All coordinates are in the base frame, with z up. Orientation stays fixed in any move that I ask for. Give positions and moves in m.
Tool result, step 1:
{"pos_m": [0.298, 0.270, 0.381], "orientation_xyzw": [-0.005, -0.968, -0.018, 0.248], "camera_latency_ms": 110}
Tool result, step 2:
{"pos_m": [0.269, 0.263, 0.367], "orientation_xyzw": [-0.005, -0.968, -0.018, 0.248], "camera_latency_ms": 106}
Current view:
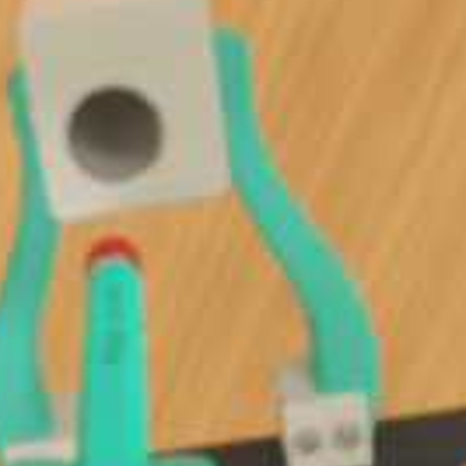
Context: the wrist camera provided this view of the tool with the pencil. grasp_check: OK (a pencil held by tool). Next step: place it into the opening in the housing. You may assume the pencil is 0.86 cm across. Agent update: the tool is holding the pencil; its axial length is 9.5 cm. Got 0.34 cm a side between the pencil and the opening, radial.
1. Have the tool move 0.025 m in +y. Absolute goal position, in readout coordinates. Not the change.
[0.269, 0.288, 0.367]

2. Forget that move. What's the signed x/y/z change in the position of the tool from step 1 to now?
[-0.029, -0.007, -0.014]

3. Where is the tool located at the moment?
[0.269, 0.263, 0.367]
